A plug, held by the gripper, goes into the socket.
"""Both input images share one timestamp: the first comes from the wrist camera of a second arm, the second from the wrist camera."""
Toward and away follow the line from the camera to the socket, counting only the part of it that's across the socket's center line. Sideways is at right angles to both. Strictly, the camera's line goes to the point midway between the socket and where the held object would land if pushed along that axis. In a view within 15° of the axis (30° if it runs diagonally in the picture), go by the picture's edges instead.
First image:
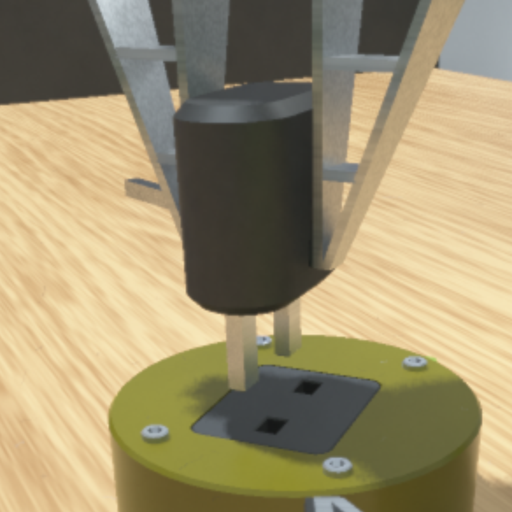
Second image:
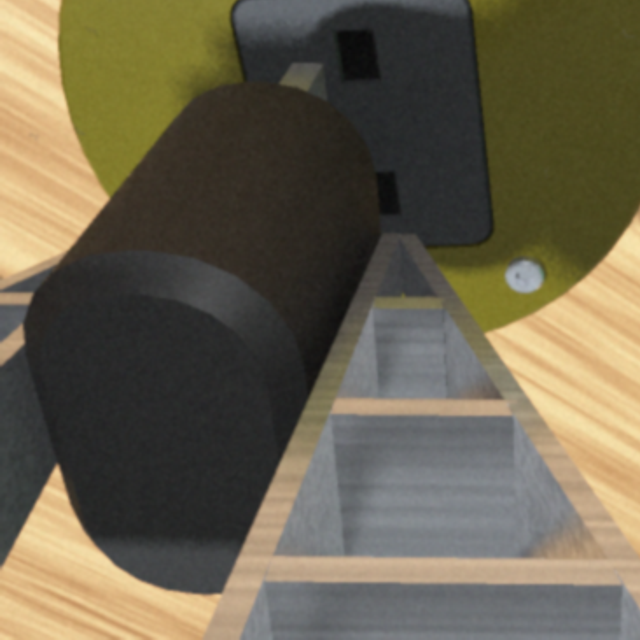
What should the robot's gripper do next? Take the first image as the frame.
Twist the plug 4 degrees counterclockwise, as seen from its tail end. Shift the plug 5.1 mm right and 1.9 mm closer to the camera. Then push it straight in.
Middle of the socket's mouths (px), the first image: x=289, y=405
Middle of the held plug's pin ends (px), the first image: x=266, y=368
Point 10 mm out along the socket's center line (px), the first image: x=289, y=364
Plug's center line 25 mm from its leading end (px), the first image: x=262, y=260
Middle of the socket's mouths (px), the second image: x=368, y=128
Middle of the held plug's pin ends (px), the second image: x=319, y=158
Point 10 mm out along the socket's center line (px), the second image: x=356, y=161
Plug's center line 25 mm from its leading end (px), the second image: x=271, y=256
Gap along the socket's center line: 8.3 mm
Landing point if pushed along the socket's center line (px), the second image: x=331, y=131
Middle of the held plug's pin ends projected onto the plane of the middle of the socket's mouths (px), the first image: x=267, y=402
